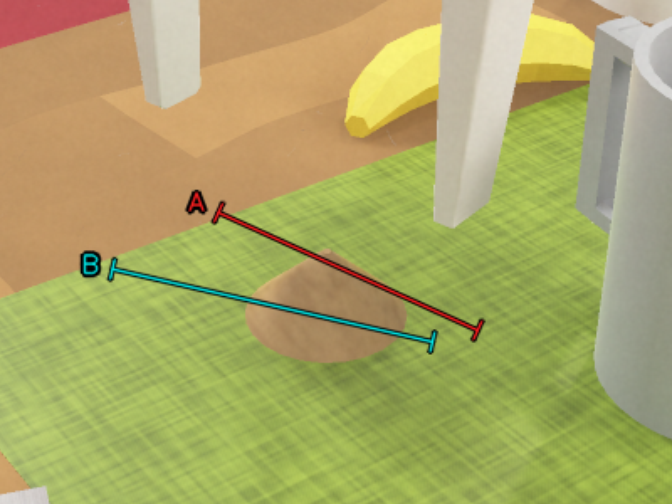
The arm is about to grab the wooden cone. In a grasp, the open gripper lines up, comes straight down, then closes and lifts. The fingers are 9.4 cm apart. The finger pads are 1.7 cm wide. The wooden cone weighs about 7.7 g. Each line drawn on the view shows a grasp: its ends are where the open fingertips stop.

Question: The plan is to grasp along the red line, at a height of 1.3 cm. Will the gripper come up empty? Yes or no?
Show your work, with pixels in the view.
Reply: Open fingertips: (218, 212) and (477, 330)
Way in: clear.
The fingers overlap it by 0.8 cm from their tips.
They meet a corner or a slope.
That's too steep for friction to hold.
Answer: Yes
